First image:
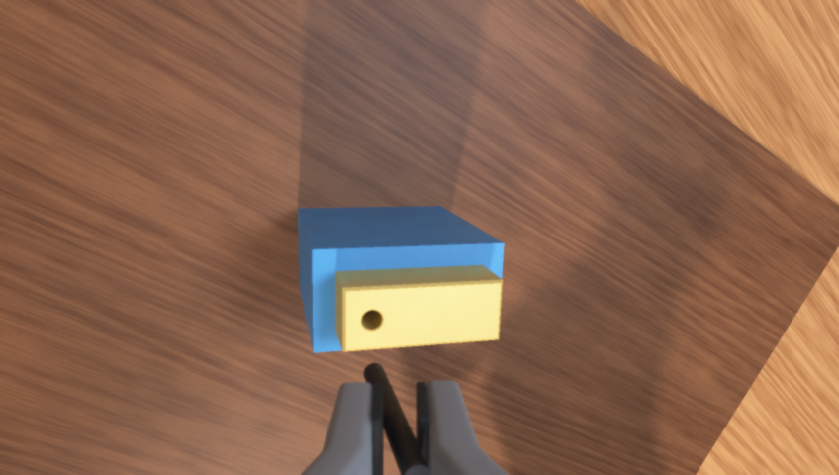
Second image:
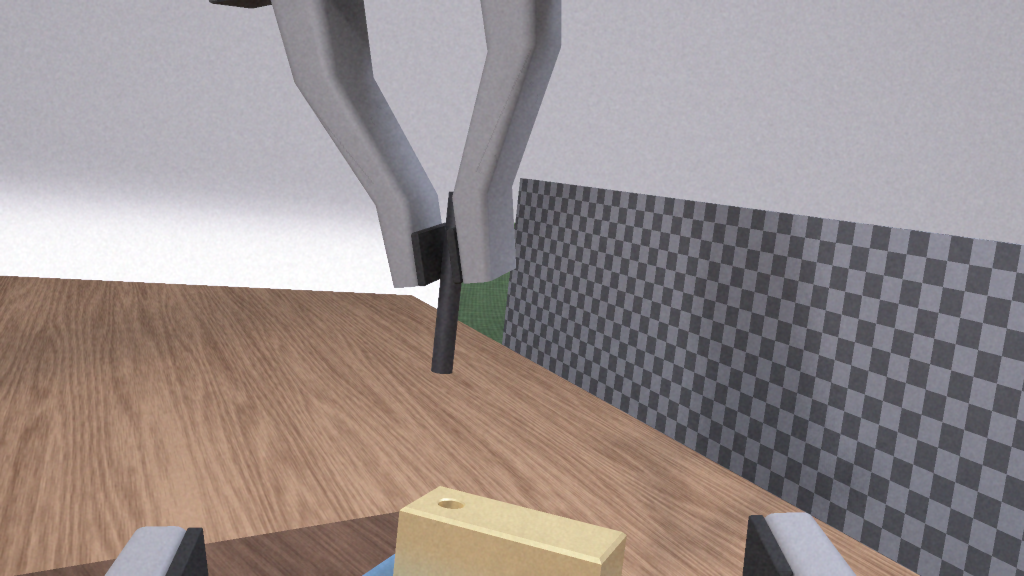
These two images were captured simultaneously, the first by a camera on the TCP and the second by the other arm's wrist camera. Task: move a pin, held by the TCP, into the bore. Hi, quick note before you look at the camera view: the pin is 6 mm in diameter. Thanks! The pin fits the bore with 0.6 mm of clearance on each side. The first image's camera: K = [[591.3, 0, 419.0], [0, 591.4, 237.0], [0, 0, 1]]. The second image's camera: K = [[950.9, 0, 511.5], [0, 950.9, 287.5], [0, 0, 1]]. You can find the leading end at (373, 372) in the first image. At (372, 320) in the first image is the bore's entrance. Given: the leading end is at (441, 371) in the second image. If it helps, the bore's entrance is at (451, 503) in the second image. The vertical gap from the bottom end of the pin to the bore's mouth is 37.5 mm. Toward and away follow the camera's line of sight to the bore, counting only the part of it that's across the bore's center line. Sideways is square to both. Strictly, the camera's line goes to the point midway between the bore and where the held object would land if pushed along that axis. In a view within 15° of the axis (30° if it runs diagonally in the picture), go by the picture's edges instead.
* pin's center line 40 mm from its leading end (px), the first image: (406, 450)
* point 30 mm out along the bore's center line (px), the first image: (390, 355)
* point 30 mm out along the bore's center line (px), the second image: (461, 400)
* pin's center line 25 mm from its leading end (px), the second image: (450, 283)
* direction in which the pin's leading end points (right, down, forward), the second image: [-0.11, 0.99, 0.13]
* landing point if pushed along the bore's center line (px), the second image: (428, 499)
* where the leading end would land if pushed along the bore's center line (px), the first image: (354, 325)
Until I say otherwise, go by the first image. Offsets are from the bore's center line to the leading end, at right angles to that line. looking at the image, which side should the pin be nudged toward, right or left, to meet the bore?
right
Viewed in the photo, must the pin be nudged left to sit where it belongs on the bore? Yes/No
No
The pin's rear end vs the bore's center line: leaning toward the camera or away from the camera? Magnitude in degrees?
0.0°
